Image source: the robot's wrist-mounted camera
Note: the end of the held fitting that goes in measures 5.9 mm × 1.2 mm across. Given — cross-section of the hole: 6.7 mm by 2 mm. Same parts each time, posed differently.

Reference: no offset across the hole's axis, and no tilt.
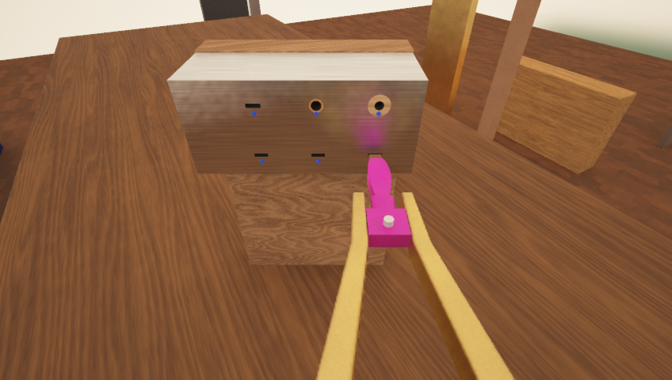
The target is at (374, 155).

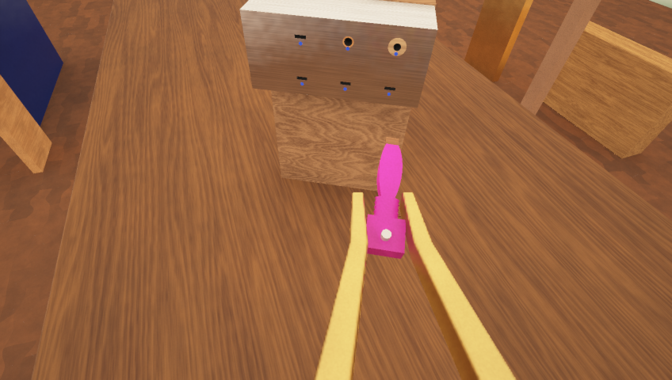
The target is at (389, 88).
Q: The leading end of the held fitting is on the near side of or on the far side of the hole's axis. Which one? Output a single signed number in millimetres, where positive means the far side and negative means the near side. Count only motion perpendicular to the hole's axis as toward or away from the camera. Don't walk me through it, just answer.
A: -11.7
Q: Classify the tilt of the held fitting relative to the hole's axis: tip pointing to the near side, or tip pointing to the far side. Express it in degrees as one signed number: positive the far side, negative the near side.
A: -13
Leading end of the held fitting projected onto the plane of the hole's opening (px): (396, 70)
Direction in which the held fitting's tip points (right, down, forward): [0.15, -0.85, 0.50]
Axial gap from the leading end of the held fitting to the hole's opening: 65.1 mm

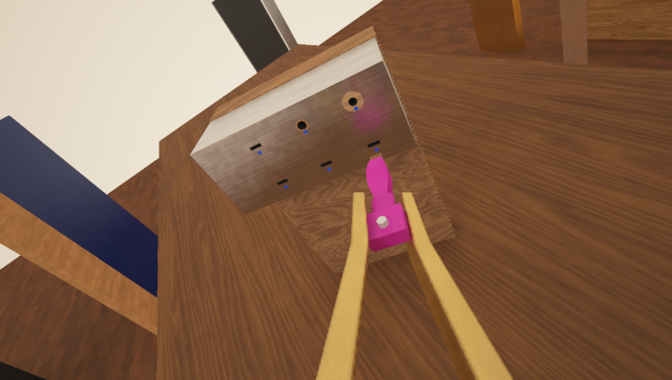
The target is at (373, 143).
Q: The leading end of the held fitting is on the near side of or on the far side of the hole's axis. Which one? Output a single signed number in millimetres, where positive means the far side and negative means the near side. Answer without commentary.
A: -0.2
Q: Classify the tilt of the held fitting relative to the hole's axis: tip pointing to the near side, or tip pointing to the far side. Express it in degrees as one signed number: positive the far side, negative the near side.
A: 0
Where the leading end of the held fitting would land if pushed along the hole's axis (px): (373, 143)
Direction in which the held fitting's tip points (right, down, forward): [0.01, -0.63, 0.78]
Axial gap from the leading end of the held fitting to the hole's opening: 11.2 mm

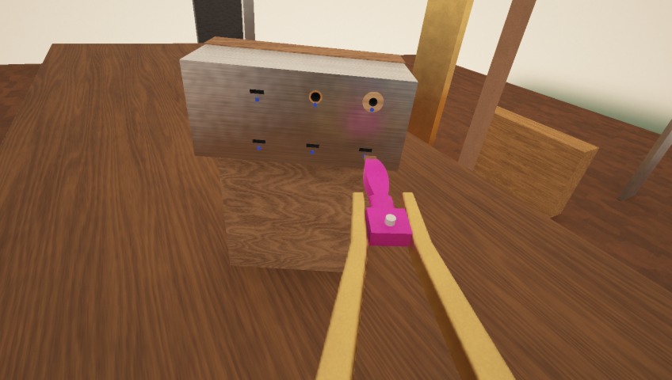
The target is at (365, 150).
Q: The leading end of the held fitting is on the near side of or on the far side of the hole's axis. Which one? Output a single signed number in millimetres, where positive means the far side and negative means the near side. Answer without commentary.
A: -2.4
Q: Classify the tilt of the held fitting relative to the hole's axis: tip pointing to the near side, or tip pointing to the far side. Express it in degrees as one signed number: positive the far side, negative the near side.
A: -5
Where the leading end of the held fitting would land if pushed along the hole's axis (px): (367, 145)
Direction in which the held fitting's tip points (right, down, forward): [-0.05, -0.61, 0.79]
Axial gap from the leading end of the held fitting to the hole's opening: 12.6 mm

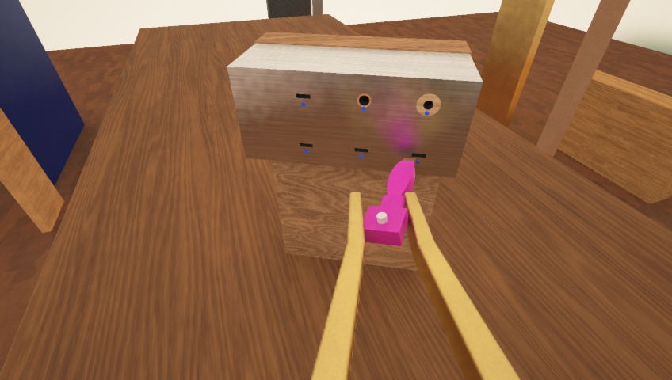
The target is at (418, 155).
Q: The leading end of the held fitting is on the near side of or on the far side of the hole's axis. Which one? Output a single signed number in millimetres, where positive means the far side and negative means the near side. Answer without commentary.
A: +1.1
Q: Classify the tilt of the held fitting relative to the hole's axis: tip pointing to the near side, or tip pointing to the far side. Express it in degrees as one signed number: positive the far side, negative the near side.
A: +2
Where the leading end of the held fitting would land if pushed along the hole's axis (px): (410, 157)
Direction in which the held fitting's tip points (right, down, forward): [0.36, -0.58, 0.73]
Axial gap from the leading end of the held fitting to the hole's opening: 0.7 mm
